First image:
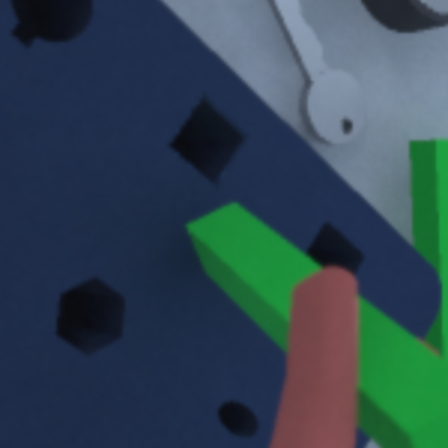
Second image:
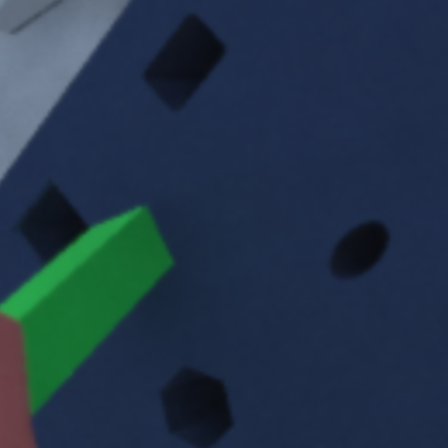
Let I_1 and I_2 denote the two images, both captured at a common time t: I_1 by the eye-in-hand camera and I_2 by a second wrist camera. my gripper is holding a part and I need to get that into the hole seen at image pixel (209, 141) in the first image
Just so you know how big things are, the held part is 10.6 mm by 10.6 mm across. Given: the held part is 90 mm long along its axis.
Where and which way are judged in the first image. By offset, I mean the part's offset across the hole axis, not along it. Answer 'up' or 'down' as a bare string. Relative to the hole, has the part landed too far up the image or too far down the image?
down
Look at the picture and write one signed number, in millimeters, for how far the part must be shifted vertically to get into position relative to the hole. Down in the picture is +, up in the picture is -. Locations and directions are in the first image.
-18.7 mm
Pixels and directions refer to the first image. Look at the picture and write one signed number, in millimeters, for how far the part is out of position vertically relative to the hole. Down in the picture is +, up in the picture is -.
+18.7 mm
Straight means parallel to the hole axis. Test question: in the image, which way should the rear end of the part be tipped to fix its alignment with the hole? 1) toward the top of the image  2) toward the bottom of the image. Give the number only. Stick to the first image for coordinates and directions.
1
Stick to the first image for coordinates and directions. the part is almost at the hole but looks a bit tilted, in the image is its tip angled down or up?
its tip is angled up.
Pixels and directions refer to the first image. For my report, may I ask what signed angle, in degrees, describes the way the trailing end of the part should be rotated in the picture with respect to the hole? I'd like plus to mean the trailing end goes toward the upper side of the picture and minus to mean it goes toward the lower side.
+14°
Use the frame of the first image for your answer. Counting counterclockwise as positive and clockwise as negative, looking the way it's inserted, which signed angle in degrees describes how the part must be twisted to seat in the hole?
25°
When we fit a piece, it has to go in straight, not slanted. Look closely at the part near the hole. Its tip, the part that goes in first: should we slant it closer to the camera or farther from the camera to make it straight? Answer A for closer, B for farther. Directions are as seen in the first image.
A
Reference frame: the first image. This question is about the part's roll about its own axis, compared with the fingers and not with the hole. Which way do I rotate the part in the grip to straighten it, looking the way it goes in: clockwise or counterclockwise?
counterclockwise
